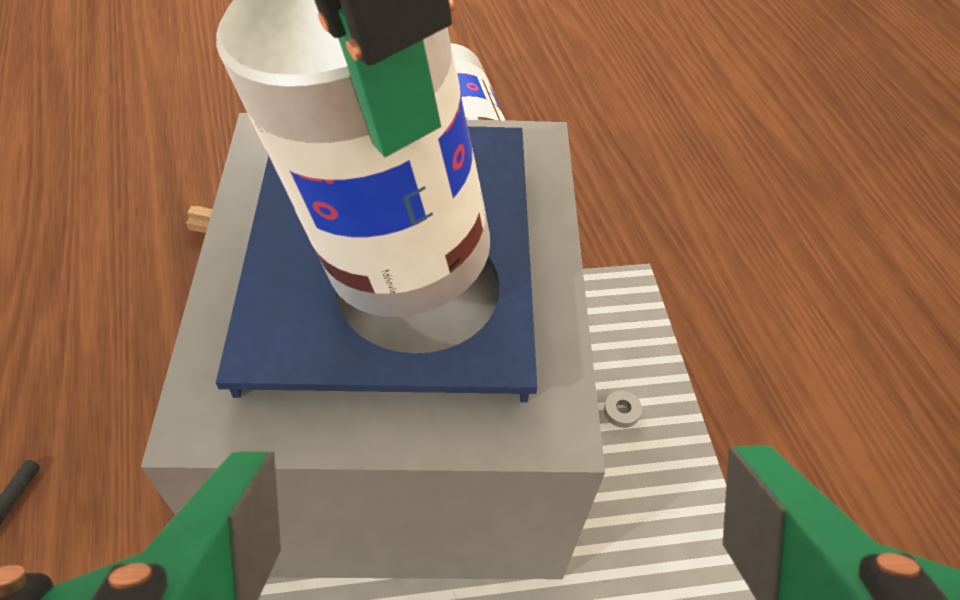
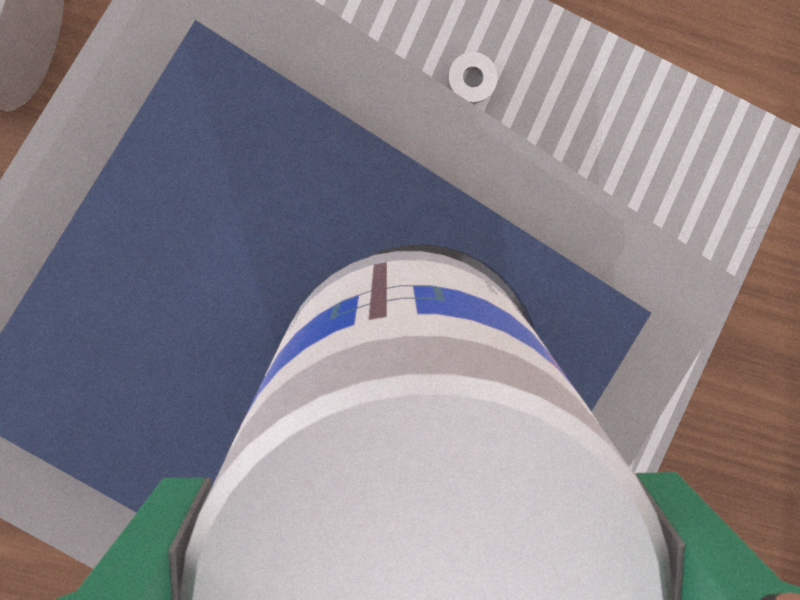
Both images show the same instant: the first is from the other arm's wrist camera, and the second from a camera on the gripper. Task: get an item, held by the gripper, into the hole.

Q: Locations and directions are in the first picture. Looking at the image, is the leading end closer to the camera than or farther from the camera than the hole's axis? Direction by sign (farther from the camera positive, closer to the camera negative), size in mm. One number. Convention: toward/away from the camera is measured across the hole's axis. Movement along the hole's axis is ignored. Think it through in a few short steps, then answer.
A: Leading end at (409, 252), hole at (418, 284)
Gap along the axis ≈ 15.5 mm
Pushed straight in, it lands at (410, 276)
Its miss has a component of 8.6 px farther from the camera
Scale that way ≈ 1.89 px/mm
Offset = 8.6 / 1.89 = 4.6 mm
Final answer: +4.6
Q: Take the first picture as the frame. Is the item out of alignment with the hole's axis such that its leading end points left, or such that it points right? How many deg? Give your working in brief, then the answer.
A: Leading end at (409, 252)
50 mm back along its center line: (377, 160)
If it were straight, that would be at (404, 158)
The difference has a component of 26.6 px left
At about 2.89 px/mm, that's 26.6 / 2.89 = 9.2 mm
Its rear end leans asin(9.2 / 50) = 11° that way, so its leading end points right
Final answer: 11° right
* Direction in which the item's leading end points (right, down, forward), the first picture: [0.14, 0.59, 0.80]
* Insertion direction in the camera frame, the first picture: [-0.04, 0.60, 0.80]
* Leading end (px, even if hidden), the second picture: (408, 377)
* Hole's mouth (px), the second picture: (421, 367)
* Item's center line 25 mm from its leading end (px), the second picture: (410, 408)
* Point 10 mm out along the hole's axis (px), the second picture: (426, 371)
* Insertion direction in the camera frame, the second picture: [-0.11, -0.05, 0.99]
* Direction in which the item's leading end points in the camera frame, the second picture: [-0.01, -0.21, 0.98]
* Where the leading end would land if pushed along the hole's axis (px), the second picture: (401, 369)
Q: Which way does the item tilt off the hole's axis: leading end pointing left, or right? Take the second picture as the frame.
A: Right
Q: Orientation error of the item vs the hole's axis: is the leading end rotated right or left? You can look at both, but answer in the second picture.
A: Right
